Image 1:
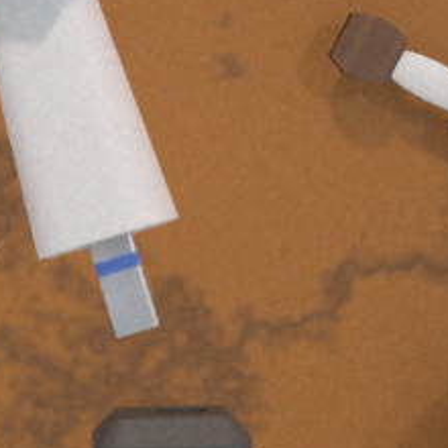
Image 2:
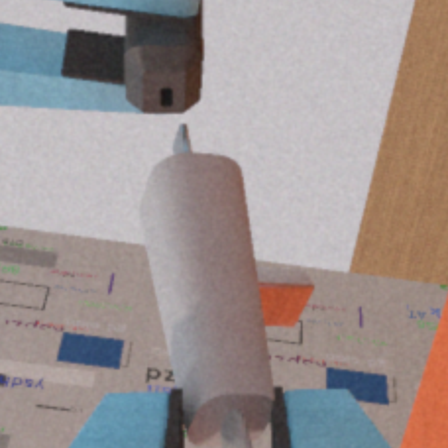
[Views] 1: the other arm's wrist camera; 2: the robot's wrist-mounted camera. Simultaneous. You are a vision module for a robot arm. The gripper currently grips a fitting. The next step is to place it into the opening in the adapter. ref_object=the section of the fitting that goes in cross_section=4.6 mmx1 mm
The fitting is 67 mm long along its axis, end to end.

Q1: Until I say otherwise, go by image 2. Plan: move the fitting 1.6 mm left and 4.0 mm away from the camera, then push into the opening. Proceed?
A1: Not yet. Tilt the fitting's rear end 7 degrees left and 16 degrees away from the camera, pivoting on its leading end. Twist it 14 degrees counterclockwise, as seen from its rear end. Then make that move, and slide it straight in.
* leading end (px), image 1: [138, 331]
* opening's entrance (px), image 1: [181, 410]
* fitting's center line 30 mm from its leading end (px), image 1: [48, 38]
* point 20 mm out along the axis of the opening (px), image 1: [179, 205]
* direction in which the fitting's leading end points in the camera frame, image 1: [0.29, 0.96, 0.00]
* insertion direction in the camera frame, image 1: [0.01, 0.99, 0.10]
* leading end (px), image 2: [179, 135]
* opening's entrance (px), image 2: [166, 97]
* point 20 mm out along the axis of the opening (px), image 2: [166, 241]
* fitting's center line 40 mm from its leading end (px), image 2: [230, 416]
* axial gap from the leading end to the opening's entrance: 7.6 mm
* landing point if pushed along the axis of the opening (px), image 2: [179, 81]
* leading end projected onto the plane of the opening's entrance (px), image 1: [139, 408]

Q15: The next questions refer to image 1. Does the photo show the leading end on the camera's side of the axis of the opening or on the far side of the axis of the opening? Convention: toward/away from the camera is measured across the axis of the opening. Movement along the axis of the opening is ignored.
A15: far side

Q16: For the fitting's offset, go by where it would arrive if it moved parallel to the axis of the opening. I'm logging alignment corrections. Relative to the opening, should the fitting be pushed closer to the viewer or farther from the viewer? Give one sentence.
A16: It should be pushed closer to the viewer.
